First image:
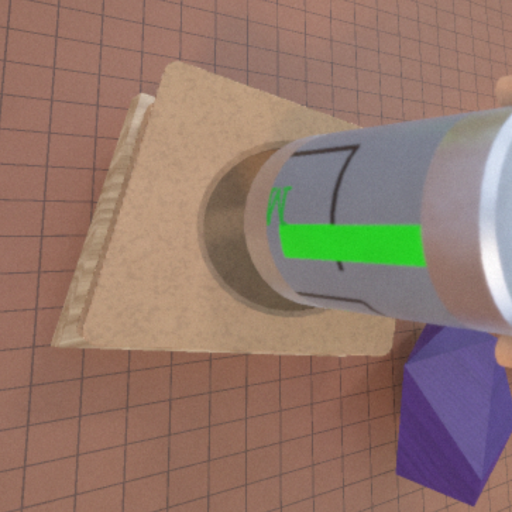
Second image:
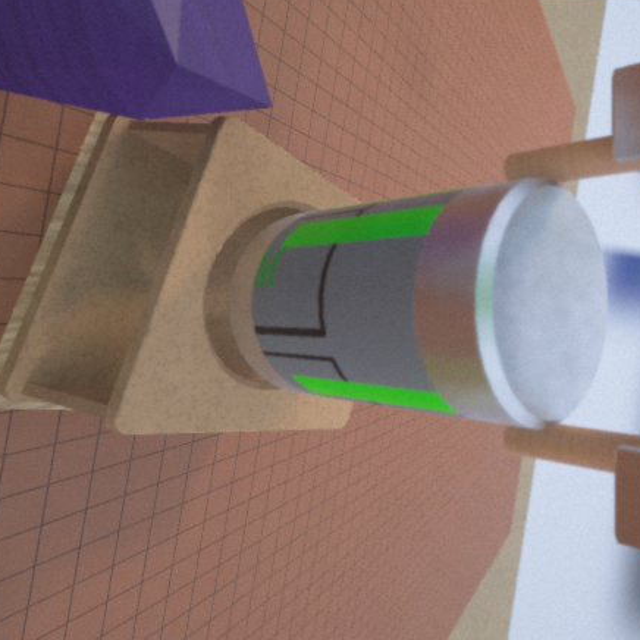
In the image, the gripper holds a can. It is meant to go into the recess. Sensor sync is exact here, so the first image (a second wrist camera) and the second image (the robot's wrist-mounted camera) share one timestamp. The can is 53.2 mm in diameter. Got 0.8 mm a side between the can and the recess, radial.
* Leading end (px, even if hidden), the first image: [326, 220]
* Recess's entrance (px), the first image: [302, 226]
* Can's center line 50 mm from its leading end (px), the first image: [447, 220]
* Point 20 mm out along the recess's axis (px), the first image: [326, 218]
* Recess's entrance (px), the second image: [291, 295]
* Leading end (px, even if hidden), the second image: [318, 302]
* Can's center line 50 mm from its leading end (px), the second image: [444, 302]
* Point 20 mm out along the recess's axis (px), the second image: [344, 304]
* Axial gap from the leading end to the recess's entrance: 12.8 mm
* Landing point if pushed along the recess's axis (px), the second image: [284, 296]
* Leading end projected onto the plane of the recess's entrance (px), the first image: [311, 225]
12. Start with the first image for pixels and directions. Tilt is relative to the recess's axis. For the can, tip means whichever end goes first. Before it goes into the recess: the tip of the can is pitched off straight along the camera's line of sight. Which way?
Toward the lens
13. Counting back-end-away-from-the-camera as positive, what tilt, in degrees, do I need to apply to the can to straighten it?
-11 degrees
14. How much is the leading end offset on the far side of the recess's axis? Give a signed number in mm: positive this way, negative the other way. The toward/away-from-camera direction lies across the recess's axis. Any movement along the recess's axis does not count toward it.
2.8
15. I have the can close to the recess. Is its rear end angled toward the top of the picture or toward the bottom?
Bottom
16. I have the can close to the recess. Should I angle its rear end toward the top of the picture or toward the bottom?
Top
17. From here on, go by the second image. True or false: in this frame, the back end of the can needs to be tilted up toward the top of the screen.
False
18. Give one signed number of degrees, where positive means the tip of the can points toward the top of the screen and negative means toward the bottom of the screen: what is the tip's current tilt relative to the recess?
-6
